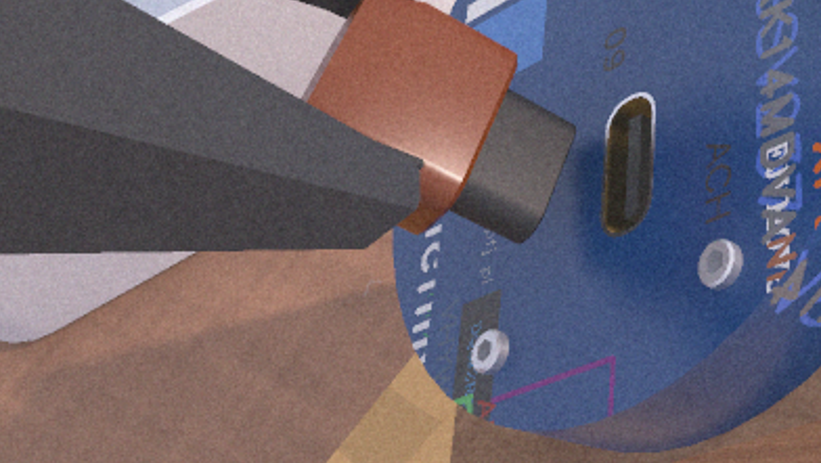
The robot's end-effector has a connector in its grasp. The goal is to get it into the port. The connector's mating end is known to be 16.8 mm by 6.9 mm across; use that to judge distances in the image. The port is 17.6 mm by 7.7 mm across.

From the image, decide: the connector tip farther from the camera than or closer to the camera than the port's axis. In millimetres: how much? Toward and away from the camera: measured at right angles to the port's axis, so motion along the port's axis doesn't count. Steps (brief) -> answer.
Tip at (548, 184), port at (628, 163)
Gap along the axis ≈ 3.9 mm
Pushed straight in, it lands at (573, 194)
Its miss has a component of 36.5 px farther from the camera
Scale that way ≈ 4.88 px/mm
Offset = 36.5 / 4.88 = 7.5 mm
Answer: Farther, 7.5 mm

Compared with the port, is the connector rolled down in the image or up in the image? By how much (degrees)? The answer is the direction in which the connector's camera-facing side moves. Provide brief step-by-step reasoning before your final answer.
Across its tip, its midline runs from (525, 242) to (569, 129)
Matched to the port, that would run from (526, 241) to (568, 130)
So it's rolled about 2° down in the image
Answer: Down, 2 degrees

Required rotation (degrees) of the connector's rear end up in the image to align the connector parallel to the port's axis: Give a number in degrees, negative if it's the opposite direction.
-5

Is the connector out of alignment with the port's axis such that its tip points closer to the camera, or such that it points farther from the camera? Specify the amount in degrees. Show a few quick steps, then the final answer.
If it were straight, the connector would be seen about 57° from end-on
It's seen about 77° from end-on
Its rear end leans 77 - 57 = 20° farther from the camera, so its tip points closer to the camera
Answer: Closer, 20 degrees

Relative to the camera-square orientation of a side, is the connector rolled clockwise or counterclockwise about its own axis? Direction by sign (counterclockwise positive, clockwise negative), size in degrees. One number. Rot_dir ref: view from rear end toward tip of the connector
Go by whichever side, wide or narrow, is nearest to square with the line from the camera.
32

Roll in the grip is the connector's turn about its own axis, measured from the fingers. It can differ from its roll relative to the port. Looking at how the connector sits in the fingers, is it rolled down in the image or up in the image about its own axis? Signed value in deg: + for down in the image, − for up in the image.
12

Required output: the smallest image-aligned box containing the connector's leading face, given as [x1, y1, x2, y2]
[518, 125, 577, 245]

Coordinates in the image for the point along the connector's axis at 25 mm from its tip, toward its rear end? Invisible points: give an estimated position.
(350, 80)

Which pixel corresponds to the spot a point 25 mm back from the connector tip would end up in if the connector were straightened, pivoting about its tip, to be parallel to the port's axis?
(360, 108)

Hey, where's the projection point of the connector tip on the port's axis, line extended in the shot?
(603, 152)
